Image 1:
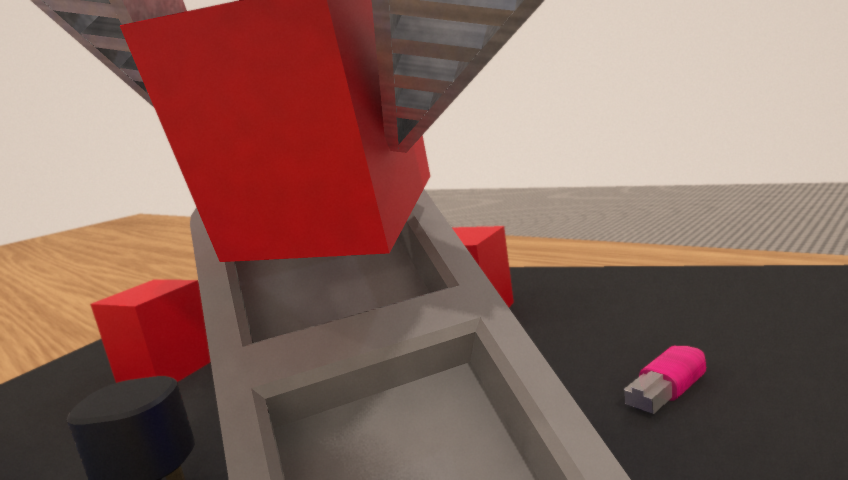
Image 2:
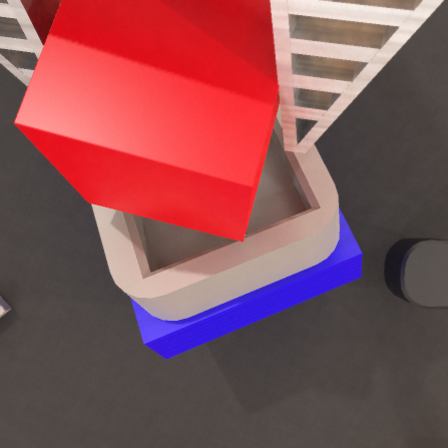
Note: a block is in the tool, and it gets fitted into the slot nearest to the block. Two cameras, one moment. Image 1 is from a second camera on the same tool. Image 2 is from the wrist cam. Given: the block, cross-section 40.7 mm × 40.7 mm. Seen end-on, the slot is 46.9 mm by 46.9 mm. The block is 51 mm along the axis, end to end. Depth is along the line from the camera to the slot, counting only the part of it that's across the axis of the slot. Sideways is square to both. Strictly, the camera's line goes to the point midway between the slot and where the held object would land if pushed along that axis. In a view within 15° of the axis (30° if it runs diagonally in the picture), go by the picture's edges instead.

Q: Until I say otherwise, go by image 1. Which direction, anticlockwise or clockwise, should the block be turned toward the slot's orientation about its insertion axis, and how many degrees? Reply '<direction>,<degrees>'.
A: anticlockwise,35
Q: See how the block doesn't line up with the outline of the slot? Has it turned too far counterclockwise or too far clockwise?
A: clockwise
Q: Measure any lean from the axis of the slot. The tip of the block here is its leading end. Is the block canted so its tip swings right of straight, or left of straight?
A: Right
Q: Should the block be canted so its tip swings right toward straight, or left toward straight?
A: Left
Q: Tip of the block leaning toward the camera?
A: Yes
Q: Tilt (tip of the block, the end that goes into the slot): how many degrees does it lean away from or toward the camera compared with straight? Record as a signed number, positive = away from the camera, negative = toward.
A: -16°
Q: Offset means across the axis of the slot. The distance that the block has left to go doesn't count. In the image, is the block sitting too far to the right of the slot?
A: Yes
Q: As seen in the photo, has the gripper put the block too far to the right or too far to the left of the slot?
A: It has put it too far to the right.
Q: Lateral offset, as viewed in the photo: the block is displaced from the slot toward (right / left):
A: Right
